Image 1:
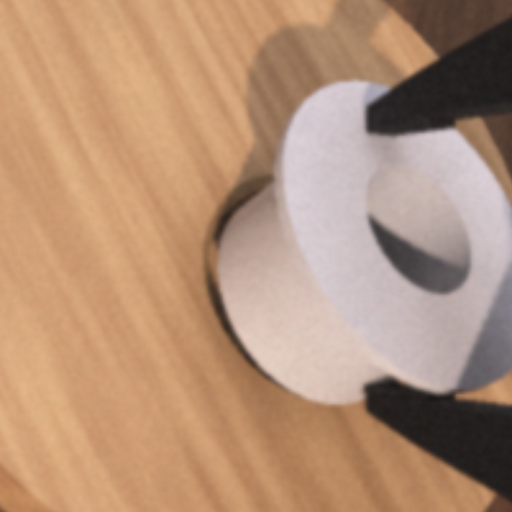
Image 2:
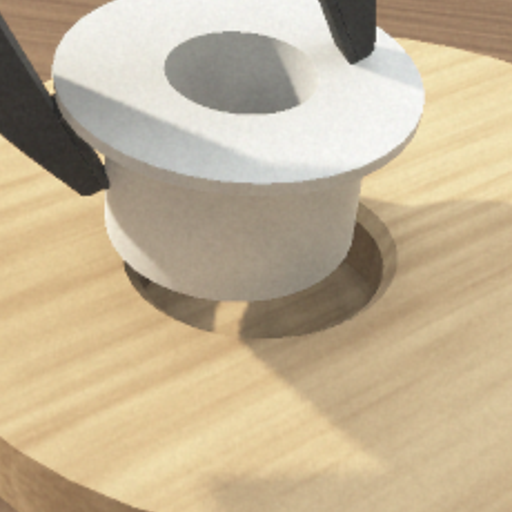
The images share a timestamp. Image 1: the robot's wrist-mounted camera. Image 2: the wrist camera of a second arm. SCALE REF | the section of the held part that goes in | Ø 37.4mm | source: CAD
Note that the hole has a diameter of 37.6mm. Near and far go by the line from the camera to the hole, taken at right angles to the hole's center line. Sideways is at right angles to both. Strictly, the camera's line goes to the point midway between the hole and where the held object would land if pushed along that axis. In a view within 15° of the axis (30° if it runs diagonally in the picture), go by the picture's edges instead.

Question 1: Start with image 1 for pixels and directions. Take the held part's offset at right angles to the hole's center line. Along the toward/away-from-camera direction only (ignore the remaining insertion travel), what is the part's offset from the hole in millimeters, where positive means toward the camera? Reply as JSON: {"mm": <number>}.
{"mm": 4.8}

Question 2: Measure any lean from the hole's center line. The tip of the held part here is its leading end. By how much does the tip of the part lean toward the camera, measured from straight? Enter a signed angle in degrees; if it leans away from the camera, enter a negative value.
5°

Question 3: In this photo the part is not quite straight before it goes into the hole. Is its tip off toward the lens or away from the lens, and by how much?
Toward the lens, 5°

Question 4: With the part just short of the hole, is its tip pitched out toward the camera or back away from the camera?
Out toward the camera

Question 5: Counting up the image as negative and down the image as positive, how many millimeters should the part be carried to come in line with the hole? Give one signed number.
-1.9 mm

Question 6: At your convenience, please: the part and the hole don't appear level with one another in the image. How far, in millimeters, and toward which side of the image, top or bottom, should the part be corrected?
Toward the top, 1.9 mm
